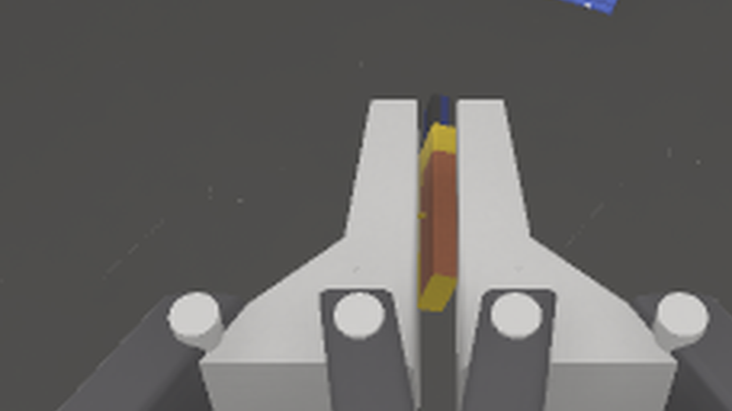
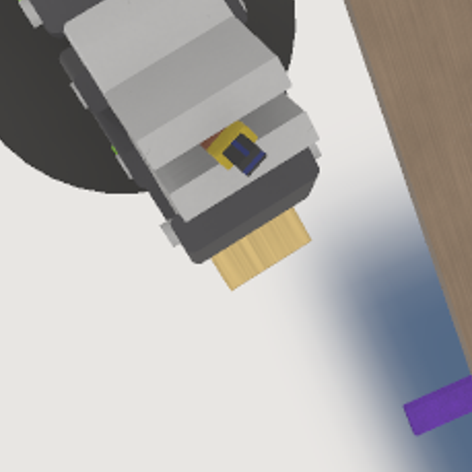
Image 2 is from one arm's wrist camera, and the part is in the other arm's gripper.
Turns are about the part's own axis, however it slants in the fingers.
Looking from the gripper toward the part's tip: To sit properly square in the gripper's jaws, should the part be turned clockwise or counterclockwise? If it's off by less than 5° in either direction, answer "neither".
counterclockwise
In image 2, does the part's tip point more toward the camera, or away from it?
toward
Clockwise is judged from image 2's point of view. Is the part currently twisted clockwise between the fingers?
no
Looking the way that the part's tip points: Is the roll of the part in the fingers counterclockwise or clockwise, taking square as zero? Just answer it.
clockwise
